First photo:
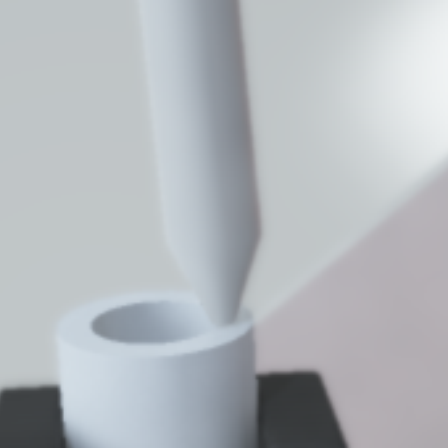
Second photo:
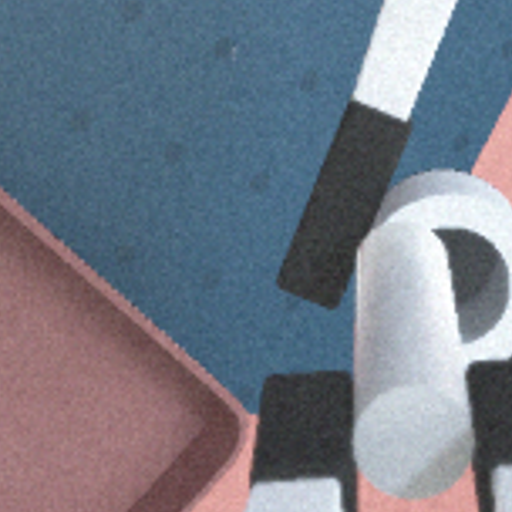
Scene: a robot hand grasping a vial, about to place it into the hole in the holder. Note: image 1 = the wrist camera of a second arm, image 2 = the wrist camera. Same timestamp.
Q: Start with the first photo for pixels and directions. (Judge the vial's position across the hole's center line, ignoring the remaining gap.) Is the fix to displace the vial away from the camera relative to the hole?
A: Yes
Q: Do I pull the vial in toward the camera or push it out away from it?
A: Push it out away from the camera, 2.0 mm.
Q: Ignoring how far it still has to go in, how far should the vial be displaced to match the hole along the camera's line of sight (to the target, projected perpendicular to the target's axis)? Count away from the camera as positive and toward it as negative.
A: +2.0 mm
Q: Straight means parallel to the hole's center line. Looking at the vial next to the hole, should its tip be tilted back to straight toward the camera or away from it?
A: Its tip should be tilted back away from the camera.
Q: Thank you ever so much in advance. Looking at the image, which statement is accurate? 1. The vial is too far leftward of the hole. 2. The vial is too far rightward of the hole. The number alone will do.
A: 2
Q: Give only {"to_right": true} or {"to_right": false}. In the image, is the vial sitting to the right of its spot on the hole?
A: {"to_right": true}
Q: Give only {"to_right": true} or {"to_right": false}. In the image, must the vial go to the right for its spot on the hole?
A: {"to_right": false}
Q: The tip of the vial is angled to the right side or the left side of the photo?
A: It is angled to the right side.
